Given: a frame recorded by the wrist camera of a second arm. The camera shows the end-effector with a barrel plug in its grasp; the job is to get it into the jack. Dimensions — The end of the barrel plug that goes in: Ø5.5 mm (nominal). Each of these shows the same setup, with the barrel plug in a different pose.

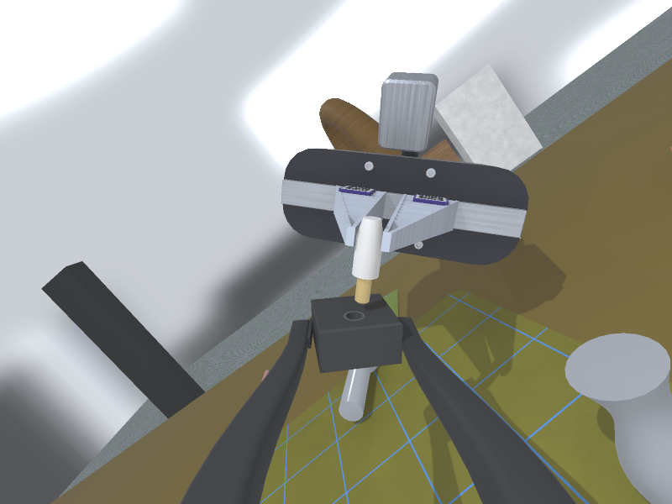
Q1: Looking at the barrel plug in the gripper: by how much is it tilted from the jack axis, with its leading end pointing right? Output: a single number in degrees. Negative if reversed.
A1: -7.1
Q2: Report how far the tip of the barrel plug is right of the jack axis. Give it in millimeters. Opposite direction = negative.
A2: +3
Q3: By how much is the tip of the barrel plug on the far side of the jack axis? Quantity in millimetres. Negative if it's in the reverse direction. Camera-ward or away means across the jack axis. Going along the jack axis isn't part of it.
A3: +5
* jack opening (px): (354, 315)
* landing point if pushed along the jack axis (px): (361, 310)
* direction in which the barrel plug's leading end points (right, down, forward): [-0.09, 0.95, 0.29]
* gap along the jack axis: 3 mm

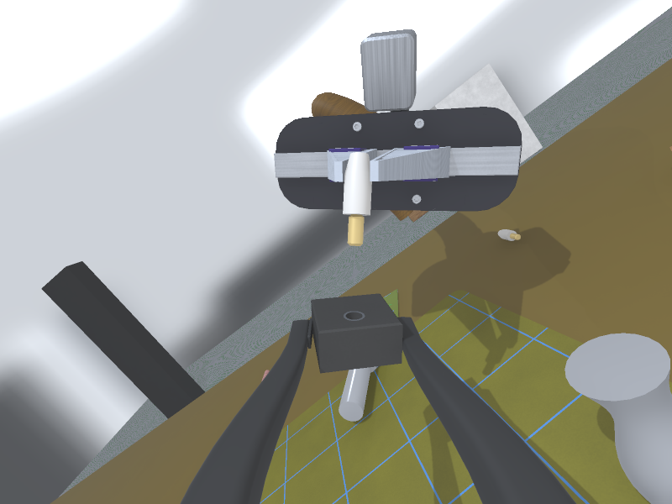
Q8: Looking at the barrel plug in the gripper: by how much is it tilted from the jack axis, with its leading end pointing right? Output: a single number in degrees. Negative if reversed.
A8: -3.5
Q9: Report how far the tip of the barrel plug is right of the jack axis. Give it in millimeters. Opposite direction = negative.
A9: +1
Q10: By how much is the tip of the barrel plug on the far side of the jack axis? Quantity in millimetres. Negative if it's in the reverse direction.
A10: +4
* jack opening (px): (354, 315)
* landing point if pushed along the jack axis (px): (355, 311)
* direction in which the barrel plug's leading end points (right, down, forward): [-0.04, 1.00, 0.05]
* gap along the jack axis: 25 mm

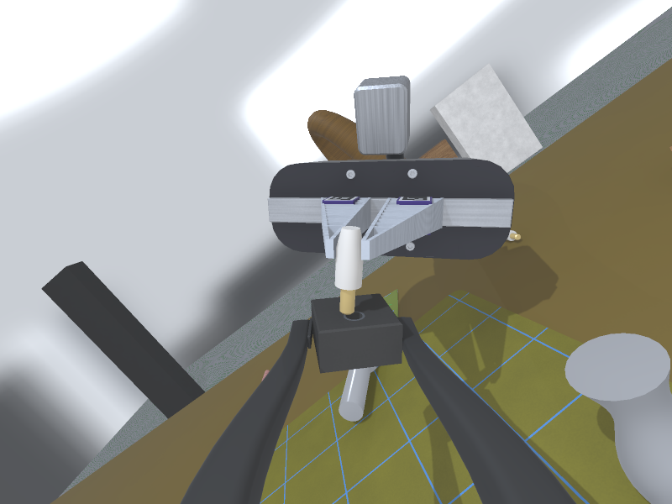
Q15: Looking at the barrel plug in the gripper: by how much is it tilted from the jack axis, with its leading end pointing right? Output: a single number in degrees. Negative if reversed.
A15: -3.6
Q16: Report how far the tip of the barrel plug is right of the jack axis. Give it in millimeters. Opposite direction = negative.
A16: -3
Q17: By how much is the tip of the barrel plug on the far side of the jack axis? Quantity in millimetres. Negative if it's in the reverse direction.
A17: +2
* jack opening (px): (354, 315)
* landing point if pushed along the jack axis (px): (346, 313)
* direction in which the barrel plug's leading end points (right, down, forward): [-0.04, 0.96, 0.28]
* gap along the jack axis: 0 mm

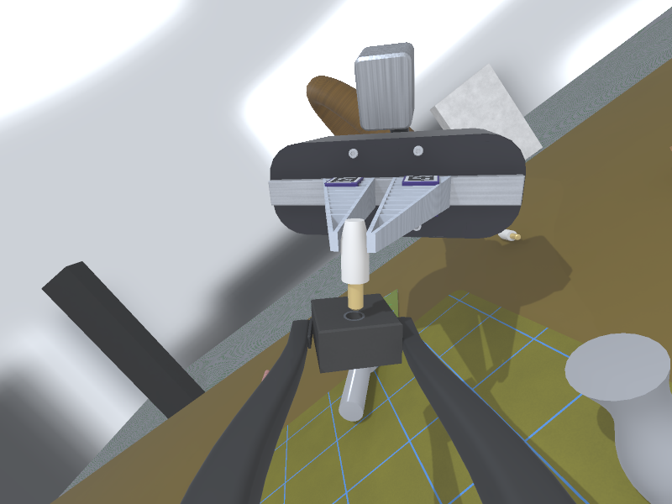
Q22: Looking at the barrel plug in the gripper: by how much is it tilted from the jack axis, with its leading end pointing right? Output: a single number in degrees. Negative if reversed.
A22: 0.0
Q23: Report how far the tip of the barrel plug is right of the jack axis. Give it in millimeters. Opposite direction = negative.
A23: +1
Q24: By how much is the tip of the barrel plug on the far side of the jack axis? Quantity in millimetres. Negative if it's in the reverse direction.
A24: -1
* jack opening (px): (354, 315)
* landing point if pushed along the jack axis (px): (355, 317)
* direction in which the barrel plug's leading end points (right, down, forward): [0.03, 0.96, 0.27]
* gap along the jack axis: 4 mm
